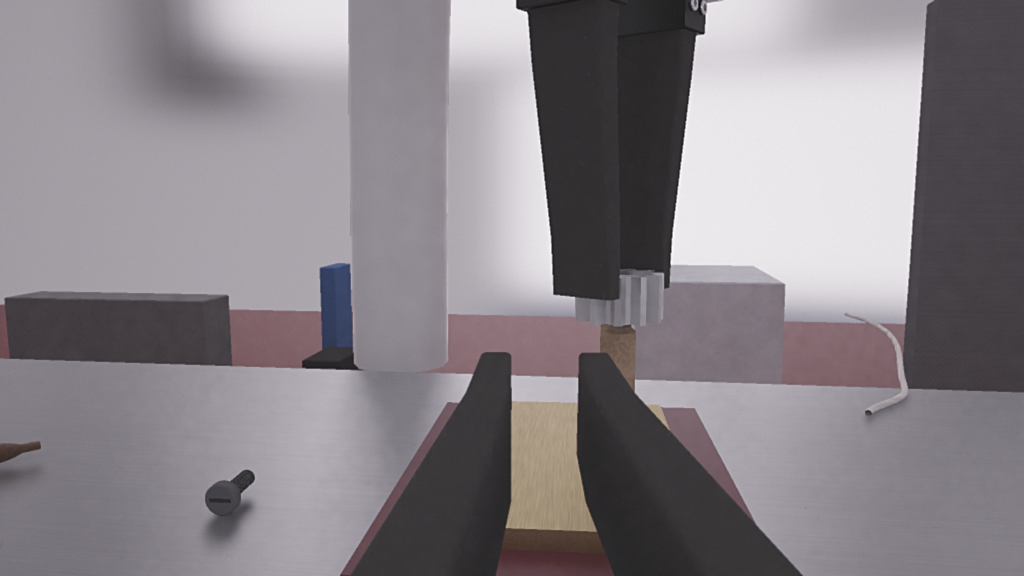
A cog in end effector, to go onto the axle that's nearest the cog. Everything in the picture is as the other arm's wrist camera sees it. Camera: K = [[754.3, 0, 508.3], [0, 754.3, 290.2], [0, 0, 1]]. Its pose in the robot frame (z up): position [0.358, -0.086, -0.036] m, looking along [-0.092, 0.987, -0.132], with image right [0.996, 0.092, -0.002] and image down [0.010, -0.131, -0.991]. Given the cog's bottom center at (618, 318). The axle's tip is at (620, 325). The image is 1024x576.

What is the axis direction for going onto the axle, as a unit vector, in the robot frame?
[0.00, 0.00, -1.00]
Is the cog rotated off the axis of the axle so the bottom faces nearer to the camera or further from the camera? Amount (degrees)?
0°
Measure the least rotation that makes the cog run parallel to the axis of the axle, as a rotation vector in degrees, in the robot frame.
[0, 0, 0]
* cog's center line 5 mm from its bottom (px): (618, 304)
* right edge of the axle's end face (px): (630, 326)
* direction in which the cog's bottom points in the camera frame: [0.00, 0.99, 0.13]
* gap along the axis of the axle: 2 mm
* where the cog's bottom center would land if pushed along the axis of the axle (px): (618, 325)
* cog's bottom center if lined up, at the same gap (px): (620, 318)
